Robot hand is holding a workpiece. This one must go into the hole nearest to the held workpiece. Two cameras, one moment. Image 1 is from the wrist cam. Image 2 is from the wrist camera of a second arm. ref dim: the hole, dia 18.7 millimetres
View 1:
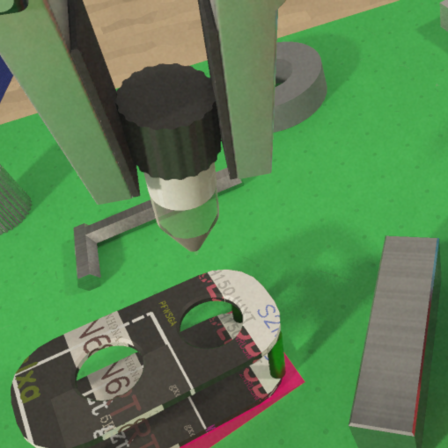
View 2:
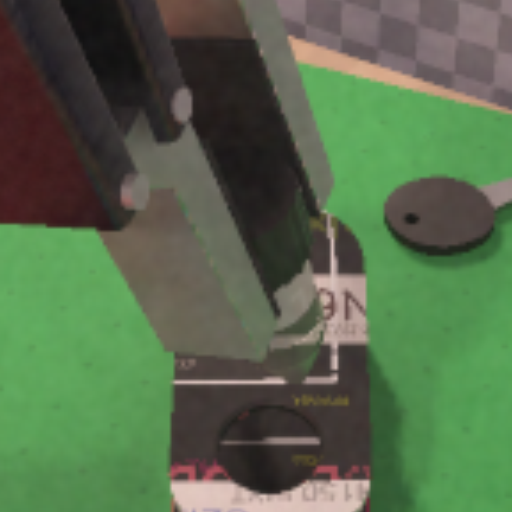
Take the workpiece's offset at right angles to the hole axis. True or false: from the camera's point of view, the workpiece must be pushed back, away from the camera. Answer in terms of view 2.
True
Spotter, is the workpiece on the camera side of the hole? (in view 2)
Yes
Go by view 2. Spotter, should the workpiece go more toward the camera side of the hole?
No
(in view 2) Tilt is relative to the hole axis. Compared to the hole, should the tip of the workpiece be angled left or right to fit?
Left.
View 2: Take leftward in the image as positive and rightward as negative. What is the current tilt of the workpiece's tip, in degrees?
-11°
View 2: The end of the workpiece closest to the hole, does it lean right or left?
It leans right.
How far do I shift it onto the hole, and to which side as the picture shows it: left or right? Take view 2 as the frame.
4.4 mm to the left
